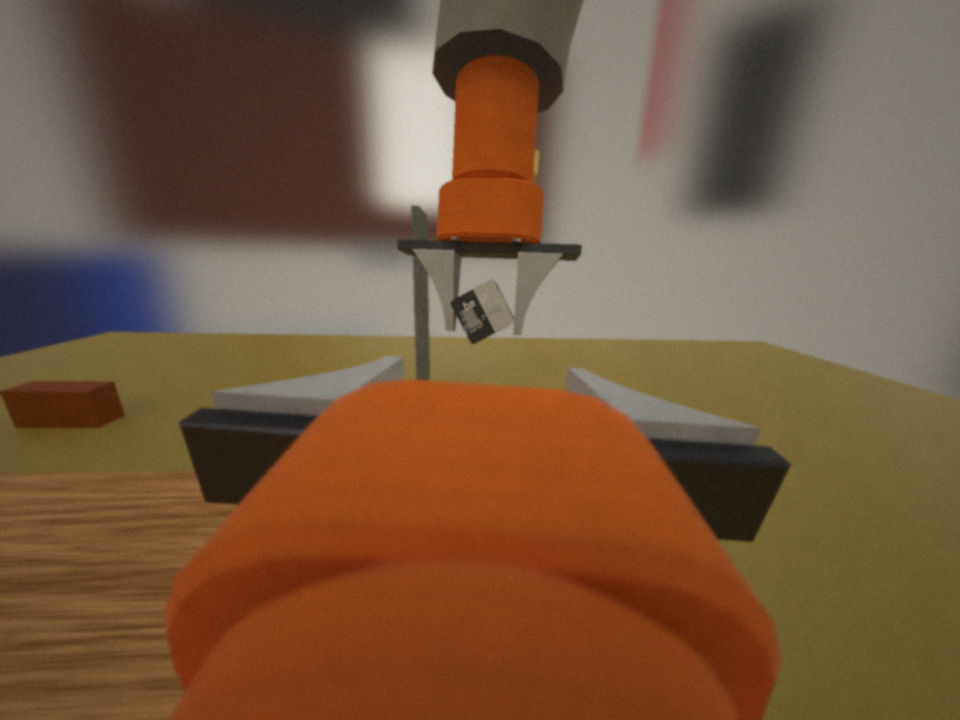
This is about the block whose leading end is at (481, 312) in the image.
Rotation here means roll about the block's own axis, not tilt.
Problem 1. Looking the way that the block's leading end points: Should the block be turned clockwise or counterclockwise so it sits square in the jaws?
counterclockwise
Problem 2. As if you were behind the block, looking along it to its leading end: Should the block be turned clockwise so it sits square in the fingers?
no
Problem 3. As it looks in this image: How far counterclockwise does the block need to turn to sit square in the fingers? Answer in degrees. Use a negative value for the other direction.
-31
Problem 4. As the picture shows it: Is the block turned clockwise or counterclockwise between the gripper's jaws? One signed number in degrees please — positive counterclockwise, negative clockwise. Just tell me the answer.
31
